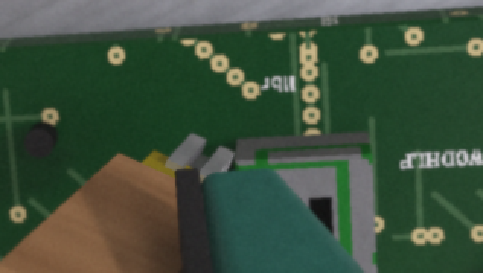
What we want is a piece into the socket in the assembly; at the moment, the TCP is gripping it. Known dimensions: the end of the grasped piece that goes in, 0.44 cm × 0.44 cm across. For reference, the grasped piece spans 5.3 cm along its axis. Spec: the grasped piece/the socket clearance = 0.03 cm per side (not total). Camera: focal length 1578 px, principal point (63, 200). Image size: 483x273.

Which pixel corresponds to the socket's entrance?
(306, 223)
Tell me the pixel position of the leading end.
(204, 163)
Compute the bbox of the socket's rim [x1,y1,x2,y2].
[279, 198, 333, 248]
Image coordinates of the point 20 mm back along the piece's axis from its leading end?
(157, 219)
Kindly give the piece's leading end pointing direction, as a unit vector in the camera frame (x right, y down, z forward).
[0.28, -0.25, 0.93]
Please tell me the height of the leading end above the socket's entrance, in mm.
7.1
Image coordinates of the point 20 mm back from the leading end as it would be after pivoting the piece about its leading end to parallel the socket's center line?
(192, 228)
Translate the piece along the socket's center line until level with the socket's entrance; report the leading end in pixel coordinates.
(208, 144)
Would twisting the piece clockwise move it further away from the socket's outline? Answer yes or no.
Yes
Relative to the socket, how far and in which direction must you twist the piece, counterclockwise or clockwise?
Twist it 26° counterclockwise.
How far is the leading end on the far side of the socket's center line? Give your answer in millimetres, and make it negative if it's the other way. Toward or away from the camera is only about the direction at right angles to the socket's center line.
-7.3
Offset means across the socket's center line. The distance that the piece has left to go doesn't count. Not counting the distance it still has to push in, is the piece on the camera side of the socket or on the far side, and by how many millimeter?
On the camera side, 7.3 mm.
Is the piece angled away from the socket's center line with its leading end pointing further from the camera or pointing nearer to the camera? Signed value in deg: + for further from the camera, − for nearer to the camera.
1
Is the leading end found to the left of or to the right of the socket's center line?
Left
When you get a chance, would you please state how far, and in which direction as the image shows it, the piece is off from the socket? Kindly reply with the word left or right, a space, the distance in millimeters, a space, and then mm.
left 10.1 mm
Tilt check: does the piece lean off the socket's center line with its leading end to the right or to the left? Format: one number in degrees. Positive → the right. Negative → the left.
8
